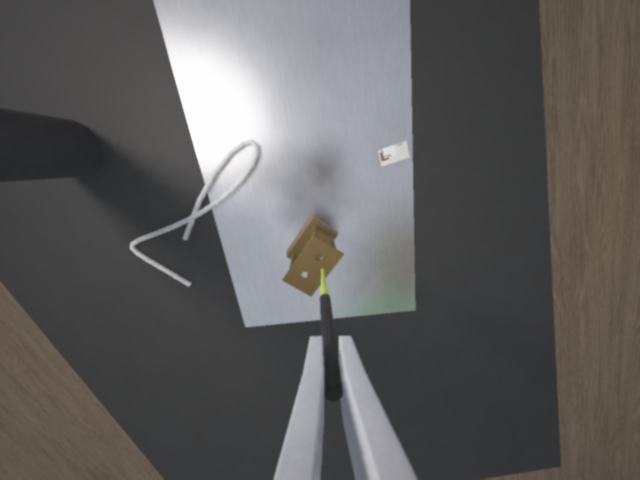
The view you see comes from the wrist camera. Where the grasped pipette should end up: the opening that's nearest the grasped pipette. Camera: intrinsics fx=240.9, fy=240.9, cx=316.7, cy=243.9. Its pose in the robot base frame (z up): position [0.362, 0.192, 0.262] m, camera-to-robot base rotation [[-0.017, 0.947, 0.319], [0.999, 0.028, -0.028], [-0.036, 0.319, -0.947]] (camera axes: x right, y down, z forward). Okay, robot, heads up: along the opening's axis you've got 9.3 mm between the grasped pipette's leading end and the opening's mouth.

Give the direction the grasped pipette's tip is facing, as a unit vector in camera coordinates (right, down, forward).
[-0.01, -0.26, 0.97]
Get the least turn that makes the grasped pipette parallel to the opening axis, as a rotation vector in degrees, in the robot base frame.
[-1, 6, 0]
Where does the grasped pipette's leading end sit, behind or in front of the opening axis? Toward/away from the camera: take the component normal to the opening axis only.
Behind
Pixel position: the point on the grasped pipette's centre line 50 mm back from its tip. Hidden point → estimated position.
[324, 296]
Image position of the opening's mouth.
[318, 257]
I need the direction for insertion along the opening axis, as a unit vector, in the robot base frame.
[-0.04, -0.06, -1.00]
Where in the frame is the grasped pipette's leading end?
[322, 268]
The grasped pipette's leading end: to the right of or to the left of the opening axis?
Right
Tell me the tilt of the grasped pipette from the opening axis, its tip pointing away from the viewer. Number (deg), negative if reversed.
6
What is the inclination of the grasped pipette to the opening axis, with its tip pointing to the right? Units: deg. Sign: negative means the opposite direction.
0
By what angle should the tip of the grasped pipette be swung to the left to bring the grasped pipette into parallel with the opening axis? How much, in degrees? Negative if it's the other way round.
0
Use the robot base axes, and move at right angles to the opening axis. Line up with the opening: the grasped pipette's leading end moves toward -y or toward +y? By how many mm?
-y, 3.1 mm
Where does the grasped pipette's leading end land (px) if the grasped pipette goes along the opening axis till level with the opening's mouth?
[321, 263]
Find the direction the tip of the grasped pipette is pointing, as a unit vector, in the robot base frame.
[0.06, -0.04, -1.00]
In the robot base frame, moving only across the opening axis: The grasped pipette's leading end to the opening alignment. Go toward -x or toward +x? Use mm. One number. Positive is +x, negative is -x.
-6.2
